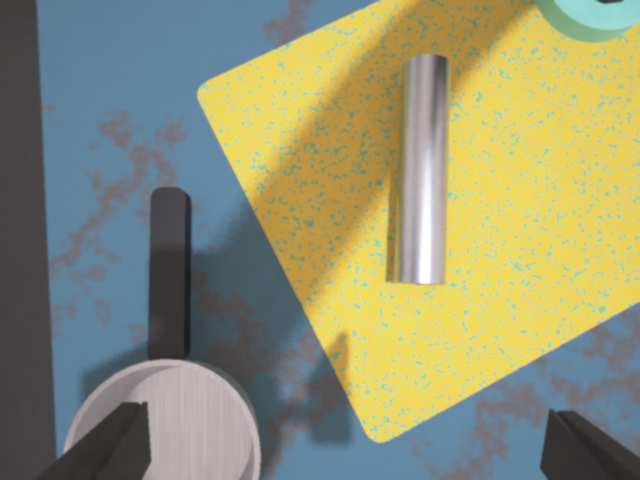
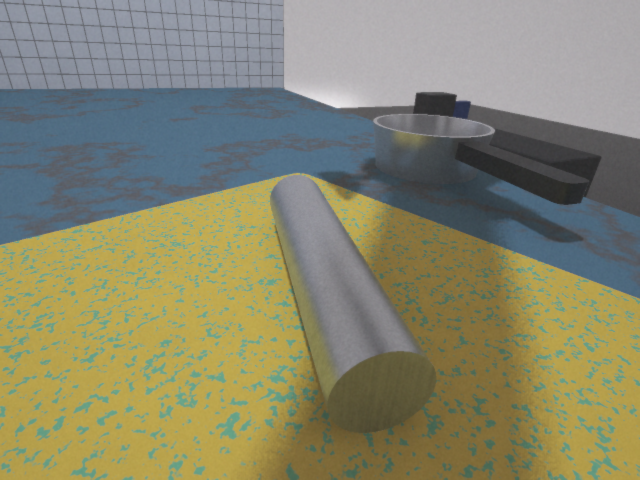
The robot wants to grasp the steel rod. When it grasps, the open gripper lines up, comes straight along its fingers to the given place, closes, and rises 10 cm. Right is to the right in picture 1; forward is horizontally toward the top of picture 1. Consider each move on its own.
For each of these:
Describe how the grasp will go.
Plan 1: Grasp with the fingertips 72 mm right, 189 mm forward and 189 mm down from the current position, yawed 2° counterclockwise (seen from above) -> It swings in the fingers, since they grip too far from its center of mass.
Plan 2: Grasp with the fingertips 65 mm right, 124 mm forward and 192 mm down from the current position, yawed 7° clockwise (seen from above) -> It's held firmly, and lifts cleanly.
